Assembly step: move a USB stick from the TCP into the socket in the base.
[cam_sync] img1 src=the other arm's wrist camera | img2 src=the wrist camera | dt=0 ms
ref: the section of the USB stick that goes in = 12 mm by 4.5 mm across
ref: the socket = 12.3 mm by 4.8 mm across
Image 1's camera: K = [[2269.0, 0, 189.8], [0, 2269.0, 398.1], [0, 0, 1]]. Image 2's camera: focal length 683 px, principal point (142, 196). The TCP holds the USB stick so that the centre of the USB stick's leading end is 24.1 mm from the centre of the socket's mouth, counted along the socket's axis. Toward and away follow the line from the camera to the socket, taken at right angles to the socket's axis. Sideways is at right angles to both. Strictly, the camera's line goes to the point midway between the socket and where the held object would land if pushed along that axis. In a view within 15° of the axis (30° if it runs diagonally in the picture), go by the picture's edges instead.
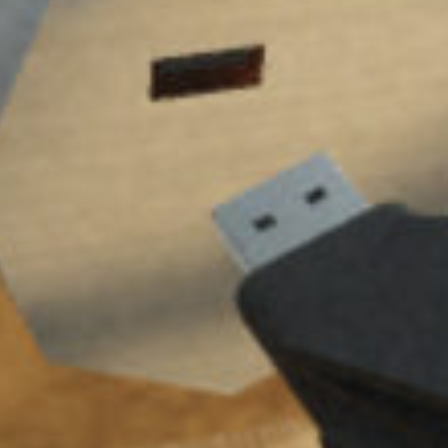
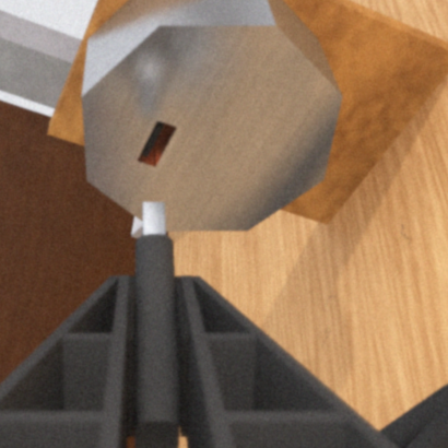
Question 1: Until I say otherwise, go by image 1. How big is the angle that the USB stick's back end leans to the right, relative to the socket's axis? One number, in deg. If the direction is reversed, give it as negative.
0
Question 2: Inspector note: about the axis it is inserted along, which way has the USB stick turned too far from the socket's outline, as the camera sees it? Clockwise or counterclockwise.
counterclockwise
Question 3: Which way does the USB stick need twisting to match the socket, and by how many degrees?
Clockwise, 23°
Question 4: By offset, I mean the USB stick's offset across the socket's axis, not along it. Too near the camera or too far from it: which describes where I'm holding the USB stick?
Too near the camera.
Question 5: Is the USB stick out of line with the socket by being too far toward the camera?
Yes
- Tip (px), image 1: (272, 196)
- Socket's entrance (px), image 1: (206, 72)
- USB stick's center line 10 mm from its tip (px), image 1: (316, 252)
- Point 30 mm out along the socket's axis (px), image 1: (327, 225)
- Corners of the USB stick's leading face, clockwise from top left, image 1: (208, 208), (323, 148), (336, 184), (223, 244)
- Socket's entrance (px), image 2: (156, 144)
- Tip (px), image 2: (153, 223)
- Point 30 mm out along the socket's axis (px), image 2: (160, 233)
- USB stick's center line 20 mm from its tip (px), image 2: (154, 297)
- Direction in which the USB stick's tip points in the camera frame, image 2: [0.00, -0.64, 0.76]
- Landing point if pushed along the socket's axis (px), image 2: (151, 153)
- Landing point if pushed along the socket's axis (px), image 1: (180, 75)
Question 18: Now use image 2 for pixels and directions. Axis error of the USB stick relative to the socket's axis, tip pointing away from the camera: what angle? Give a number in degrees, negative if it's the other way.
0
